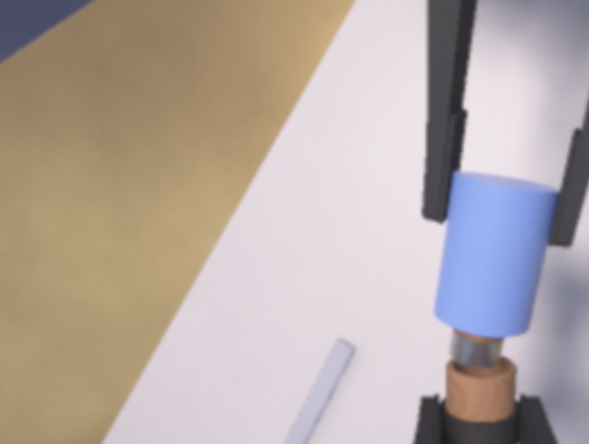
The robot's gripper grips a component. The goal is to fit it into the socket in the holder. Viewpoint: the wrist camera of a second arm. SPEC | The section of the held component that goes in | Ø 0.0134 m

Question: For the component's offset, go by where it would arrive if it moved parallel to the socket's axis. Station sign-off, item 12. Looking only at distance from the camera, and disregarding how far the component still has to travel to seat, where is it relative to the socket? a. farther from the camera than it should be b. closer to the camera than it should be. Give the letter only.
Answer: b

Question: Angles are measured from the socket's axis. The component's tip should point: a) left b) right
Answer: b

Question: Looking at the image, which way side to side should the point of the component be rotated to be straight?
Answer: Right

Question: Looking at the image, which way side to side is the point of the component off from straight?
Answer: Left

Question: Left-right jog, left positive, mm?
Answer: -1.9 mm

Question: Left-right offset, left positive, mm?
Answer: 1.9 mm
